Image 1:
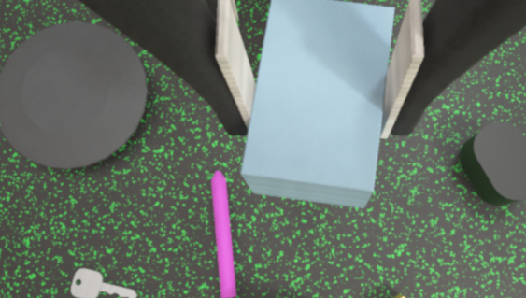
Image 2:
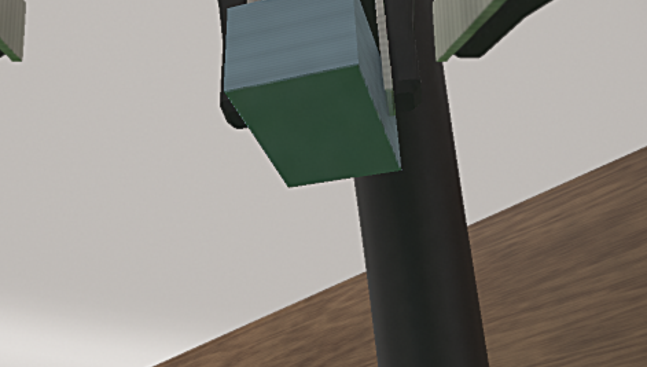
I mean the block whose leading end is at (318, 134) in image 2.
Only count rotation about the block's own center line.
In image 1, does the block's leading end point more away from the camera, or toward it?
Away
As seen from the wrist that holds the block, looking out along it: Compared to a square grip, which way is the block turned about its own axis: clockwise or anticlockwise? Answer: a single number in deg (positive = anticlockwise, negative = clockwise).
-8
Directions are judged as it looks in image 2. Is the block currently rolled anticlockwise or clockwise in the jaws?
Anticlockwise
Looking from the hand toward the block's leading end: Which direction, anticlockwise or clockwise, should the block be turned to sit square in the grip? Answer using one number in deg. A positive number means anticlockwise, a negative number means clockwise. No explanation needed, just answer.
8
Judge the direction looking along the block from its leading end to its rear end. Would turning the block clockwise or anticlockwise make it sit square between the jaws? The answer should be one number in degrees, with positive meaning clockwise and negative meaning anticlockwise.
8
